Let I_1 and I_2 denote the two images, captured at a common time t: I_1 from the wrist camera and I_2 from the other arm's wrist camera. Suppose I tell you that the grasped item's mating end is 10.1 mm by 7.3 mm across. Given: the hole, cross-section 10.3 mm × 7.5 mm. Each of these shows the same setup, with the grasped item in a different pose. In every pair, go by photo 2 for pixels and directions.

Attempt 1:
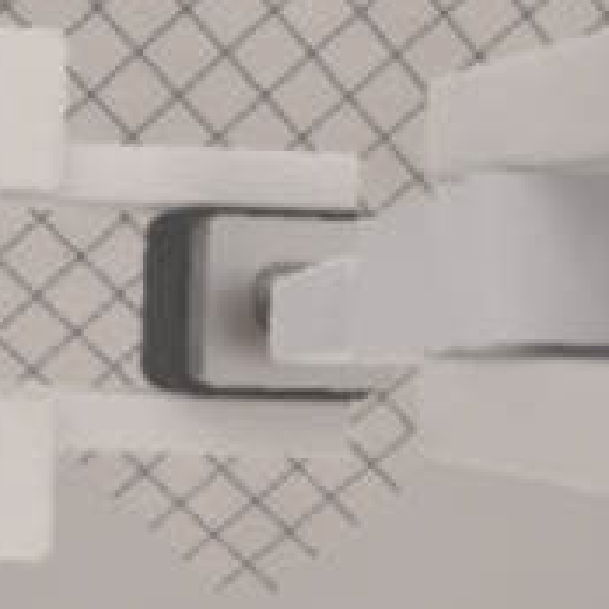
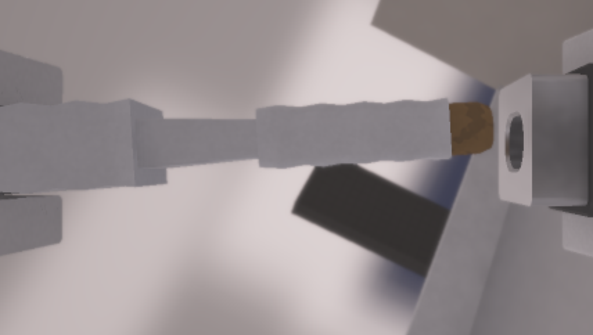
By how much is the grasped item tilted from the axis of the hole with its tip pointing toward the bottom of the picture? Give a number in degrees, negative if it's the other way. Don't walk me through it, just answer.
-3

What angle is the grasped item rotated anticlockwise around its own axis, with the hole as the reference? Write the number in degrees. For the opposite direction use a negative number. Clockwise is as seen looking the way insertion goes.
0

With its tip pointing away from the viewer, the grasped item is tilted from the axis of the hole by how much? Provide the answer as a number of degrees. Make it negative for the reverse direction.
4

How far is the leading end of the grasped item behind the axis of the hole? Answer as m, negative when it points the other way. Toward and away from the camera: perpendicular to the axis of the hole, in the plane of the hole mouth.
0.0002

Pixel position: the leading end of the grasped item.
(485, 127)

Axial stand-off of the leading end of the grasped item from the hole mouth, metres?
0.0040 m

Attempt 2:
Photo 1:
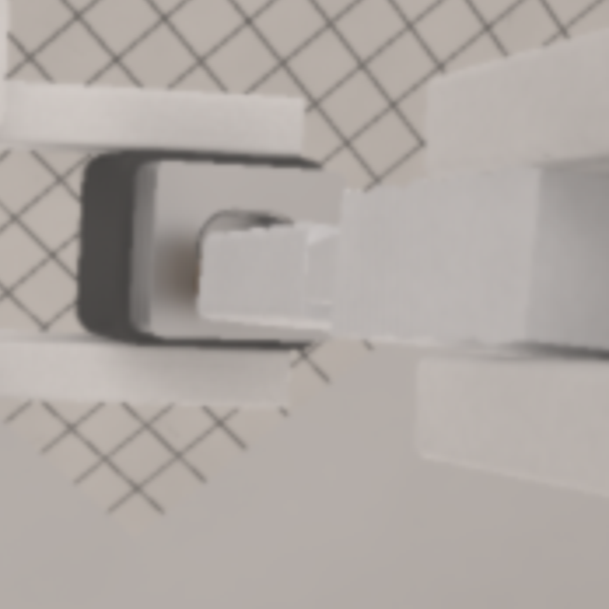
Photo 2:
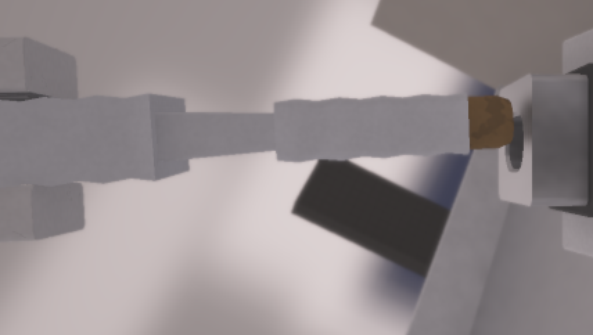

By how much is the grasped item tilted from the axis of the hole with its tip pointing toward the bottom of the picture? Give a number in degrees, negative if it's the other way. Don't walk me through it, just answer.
-3

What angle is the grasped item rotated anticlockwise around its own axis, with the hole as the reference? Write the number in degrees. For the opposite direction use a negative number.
-4

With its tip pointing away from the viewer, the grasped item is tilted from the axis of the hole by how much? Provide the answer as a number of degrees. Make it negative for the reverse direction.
1

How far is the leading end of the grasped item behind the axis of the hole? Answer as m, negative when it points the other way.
-0.0014

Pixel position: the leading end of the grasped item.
(506, 121)

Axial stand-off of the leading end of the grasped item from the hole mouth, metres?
0.0015 m

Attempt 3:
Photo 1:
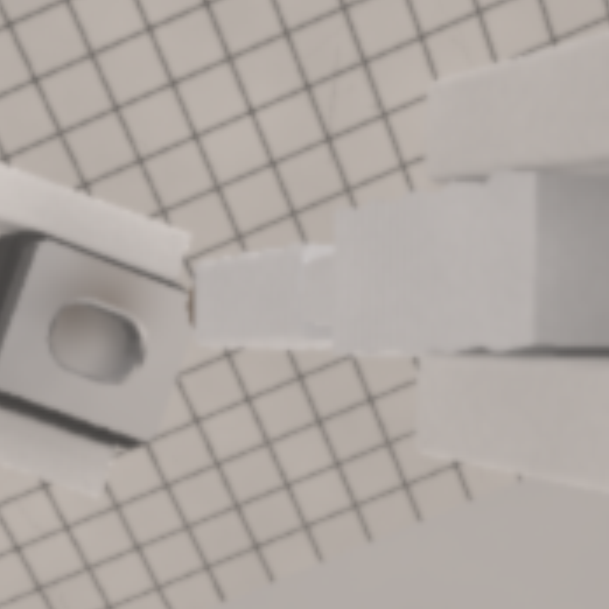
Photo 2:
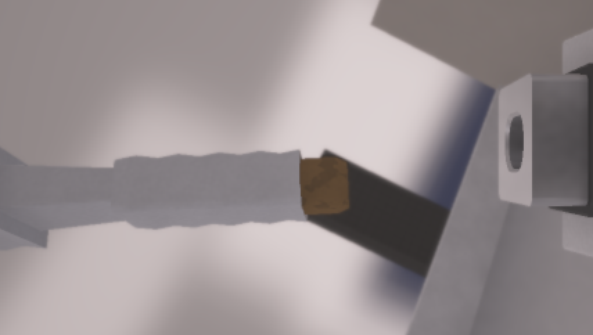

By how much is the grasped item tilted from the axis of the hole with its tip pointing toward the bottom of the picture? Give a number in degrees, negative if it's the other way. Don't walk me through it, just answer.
-2

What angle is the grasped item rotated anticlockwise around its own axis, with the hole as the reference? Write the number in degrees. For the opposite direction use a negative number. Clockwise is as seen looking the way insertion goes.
18

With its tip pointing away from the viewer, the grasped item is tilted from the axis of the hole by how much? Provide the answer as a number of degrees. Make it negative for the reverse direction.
0

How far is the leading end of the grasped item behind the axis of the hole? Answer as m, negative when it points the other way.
0.0055

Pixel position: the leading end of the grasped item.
(347, 185)

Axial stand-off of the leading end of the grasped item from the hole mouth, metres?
0.0236 m

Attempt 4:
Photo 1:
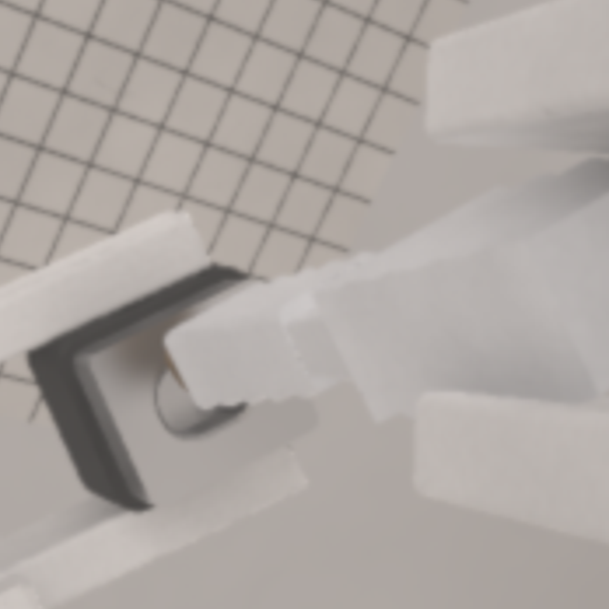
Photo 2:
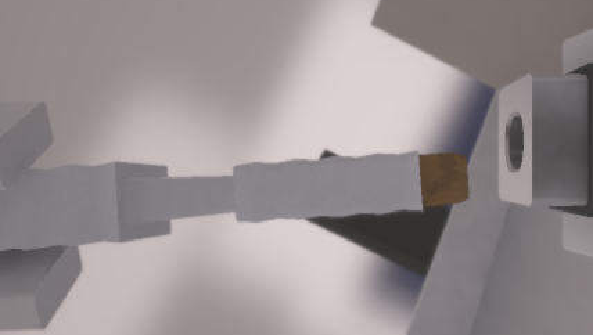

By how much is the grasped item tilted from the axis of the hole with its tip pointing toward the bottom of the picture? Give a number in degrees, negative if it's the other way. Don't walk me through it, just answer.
-4

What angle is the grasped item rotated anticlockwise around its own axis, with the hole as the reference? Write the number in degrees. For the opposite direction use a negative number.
2

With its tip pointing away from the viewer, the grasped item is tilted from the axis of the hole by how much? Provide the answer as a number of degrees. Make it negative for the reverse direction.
-5

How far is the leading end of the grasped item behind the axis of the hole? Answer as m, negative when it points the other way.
-0.0001

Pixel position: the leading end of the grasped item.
(465, 177)

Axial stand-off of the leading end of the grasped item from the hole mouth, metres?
0.0069 m

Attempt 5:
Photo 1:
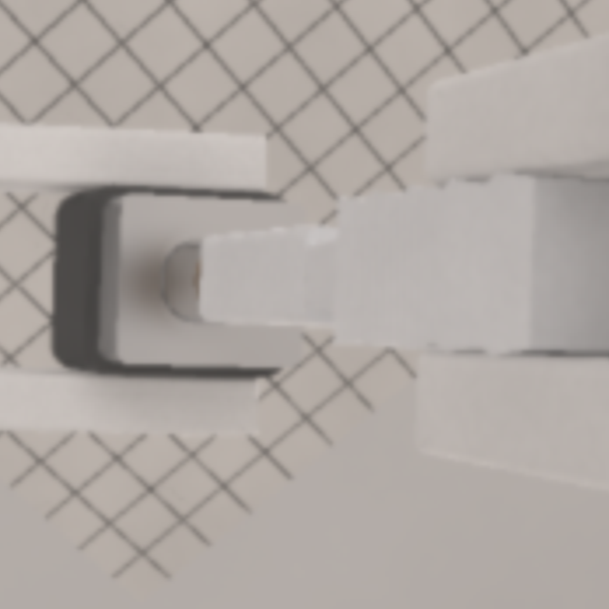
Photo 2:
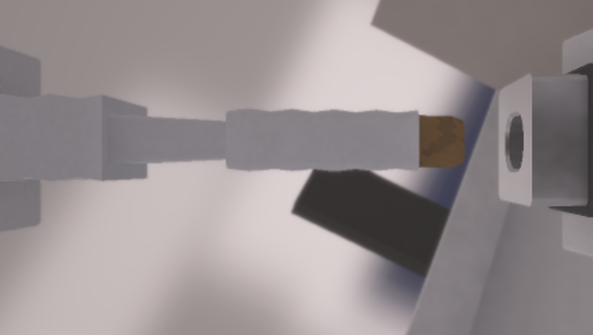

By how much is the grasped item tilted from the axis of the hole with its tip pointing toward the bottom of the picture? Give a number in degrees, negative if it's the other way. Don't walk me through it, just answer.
0

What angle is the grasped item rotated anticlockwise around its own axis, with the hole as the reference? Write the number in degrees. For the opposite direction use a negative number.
0

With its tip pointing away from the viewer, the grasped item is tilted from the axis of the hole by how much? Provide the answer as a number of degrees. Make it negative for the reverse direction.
0

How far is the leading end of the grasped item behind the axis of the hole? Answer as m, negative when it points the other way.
0.0000

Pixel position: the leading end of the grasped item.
(460, 142)

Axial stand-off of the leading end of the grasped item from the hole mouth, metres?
0.0077 m

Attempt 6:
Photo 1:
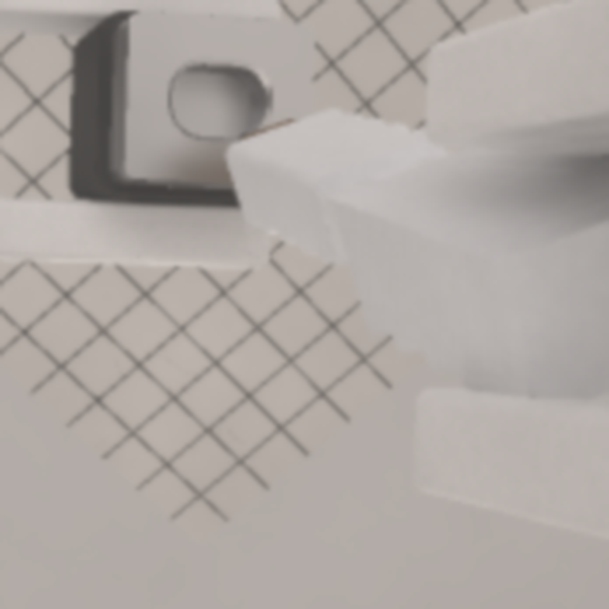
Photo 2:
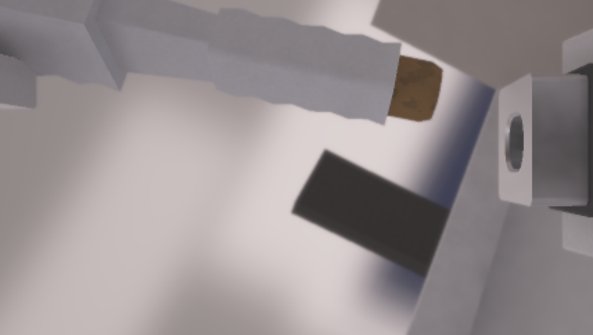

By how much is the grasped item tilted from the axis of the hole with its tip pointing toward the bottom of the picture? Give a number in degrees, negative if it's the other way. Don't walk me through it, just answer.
11

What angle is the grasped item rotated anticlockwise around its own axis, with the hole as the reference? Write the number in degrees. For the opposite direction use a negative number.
23

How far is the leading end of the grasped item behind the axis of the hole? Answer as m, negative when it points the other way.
0.0031

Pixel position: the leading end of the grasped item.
(436, 94)

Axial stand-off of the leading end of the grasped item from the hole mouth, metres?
0.0108 m
